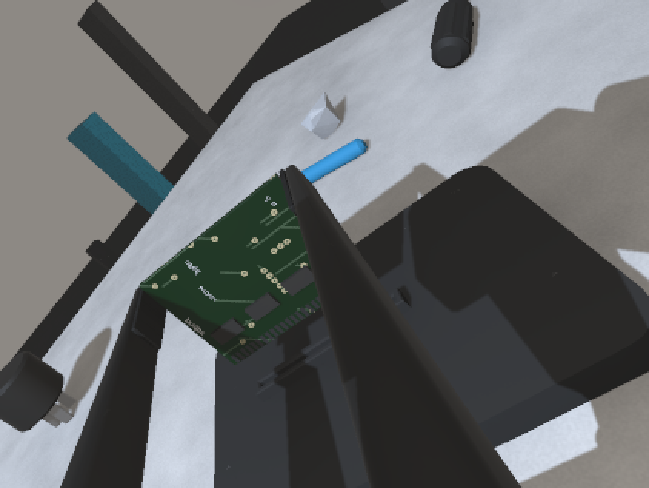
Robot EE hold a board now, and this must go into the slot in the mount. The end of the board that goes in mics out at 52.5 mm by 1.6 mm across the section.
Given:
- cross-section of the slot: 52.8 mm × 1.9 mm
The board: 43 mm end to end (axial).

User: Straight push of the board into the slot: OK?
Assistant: Yes. It's lined up and straight, so push it straight in.
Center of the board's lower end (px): (299, 320)
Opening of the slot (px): (323, 343)
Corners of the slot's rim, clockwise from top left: (260, 381), (391, 296), (393, 300), (260, 385)
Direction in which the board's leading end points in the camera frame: [0.68, 0.65, 0.34]
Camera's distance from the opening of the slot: 16.5 cm
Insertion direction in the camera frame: [0.68, 0.65, 0.34]
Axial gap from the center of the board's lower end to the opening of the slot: 12 mm
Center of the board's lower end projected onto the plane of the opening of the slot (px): (323, 343)
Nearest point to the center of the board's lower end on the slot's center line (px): (298, 320)
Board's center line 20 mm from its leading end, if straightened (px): (256, 281)
